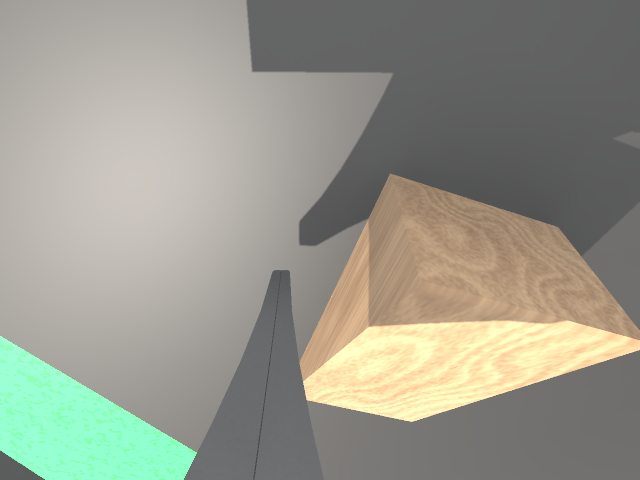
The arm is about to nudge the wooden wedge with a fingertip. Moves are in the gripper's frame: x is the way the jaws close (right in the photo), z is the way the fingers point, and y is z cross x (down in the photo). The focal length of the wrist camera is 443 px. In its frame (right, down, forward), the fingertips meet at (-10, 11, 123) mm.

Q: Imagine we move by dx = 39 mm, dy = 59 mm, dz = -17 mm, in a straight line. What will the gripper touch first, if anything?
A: The wooden wedge

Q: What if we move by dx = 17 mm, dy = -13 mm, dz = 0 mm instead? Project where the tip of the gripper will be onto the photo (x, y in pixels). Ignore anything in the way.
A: (343, 242)

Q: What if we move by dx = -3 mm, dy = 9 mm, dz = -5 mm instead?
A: (272, 317)
